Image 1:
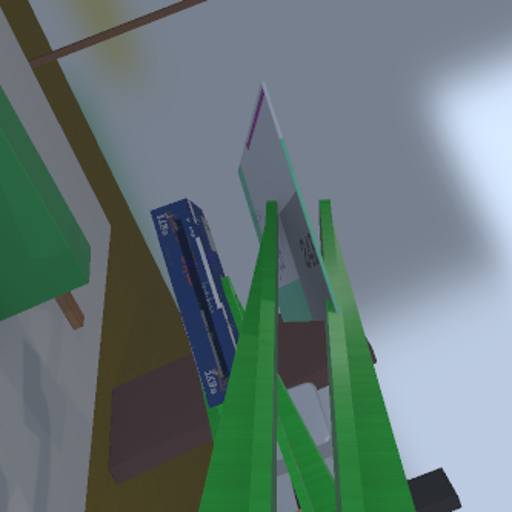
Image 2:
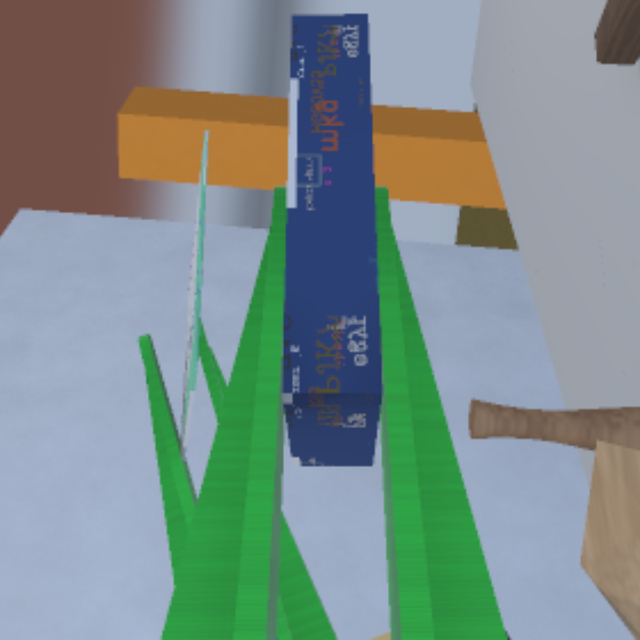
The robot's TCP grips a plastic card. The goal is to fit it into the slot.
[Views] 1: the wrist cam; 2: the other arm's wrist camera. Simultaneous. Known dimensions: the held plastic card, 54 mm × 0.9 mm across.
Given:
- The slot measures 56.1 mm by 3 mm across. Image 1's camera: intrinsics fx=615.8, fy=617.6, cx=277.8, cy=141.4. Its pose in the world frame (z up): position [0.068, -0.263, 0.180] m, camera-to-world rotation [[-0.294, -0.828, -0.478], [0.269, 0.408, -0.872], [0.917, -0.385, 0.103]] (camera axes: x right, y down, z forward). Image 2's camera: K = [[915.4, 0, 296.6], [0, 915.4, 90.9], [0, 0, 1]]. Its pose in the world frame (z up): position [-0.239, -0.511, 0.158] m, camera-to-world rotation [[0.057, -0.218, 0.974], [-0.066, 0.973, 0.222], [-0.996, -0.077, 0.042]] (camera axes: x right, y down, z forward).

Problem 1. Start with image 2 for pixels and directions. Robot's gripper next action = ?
Tilt the plastic card's tail end 10° right, pivoting on its tip. Shift the plastic card 24 mm right and 14 mm to the near side. Then push it straight in.
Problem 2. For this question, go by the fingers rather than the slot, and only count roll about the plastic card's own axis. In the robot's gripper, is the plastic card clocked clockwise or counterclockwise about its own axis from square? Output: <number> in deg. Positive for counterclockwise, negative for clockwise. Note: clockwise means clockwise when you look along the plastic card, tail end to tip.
17
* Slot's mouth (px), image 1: [200, 296]
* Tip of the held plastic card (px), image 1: [261, 244]
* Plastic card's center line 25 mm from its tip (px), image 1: [268, 234]
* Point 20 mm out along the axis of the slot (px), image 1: [190, 297]
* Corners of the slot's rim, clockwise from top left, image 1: [172, 221], [180, 218], [230, 376], [221, 379]
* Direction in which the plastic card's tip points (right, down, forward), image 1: [-0.12, 0.28, 0.95]
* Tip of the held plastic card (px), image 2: [201, 239]
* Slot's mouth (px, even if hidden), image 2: [325, 279]
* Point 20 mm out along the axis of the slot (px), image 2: [325, 318]
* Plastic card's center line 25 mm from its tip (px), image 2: [196, 288]
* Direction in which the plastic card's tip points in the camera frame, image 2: [0.14, -0.57, -0.81]
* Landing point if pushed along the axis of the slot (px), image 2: [200, 236]
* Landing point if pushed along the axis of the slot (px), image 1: [261, 244]
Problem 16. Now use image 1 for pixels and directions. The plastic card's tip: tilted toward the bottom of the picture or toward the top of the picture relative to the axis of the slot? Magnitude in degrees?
3° down
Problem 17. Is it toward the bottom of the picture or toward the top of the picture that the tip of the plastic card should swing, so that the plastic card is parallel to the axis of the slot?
Up
